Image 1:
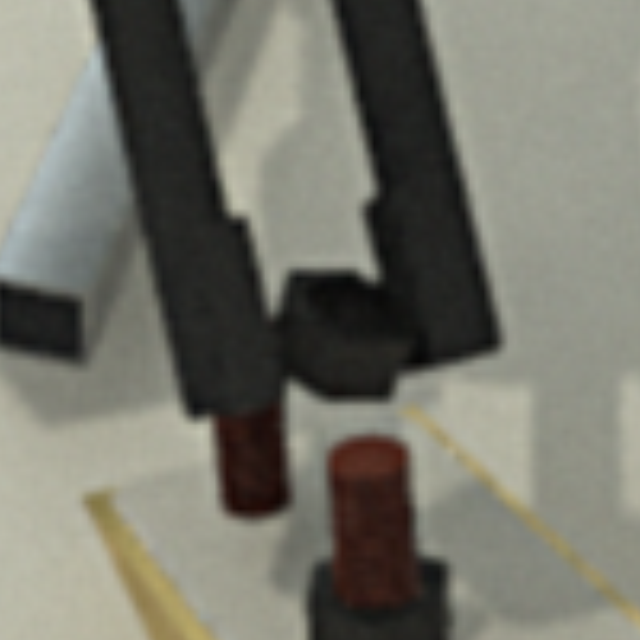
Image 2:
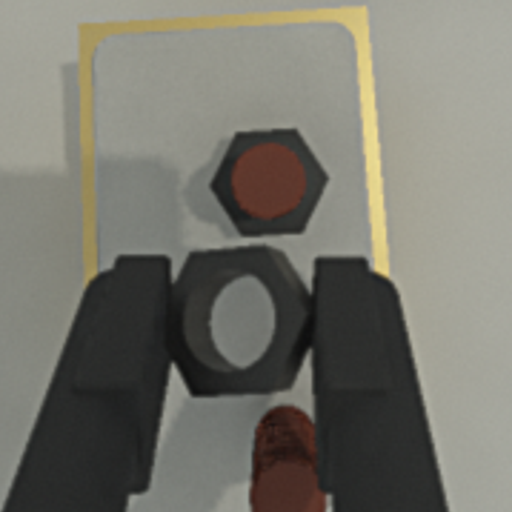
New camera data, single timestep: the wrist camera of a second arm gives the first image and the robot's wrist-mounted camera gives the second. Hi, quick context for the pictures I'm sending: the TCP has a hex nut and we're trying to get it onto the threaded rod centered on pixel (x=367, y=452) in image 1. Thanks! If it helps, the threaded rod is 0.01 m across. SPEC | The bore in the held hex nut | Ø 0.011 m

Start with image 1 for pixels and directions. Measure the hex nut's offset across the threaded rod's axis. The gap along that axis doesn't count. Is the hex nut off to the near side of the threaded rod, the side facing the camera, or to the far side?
far
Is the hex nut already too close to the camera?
No
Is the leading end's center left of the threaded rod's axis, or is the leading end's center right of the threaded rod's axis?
left
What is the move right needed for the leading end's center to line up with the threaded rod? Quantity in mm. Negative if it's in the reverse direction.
3.5
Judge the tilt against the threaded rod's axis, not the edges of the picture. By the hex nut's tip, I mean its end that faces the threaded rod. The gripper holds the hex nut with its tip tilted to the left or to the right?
The tip is tilted to the left.
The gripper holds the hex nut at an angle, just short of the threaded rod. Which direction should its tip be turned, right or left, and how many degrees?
Right, 19 degrees
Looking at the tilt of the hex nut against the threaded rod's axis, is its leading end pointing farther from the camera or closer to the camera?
farther
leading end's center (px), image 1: (330, 365)
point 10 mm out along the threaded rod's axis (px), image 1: (361, 373)
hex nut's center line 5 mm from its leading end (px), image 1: (341, 330)
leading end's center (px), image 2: (252, 321)
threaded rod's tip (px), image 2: (268, 180)
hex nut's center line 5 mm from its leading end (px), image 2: (238, 320)
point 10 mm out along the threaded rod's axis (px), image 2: (268, 179)
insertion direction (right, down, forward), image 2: [-0.02, 0.16, 0.99]
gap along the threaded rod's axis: 2.9 mm
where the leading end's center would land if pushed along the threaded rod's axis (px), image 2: (253, 317)
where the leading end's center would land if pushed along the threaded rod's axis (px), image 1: (332, 387)
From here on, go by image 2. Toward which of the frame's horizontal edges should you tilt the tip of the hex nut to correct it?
Toward the top edge
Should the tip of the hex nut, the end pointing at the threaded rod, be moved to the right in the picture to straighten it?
No
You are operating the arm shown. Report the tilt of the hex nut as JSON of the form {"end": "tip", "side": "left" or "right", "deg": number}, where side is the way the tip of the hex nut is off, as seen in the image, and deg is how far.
{"end": "tip", "side": "right", "deg": 17}
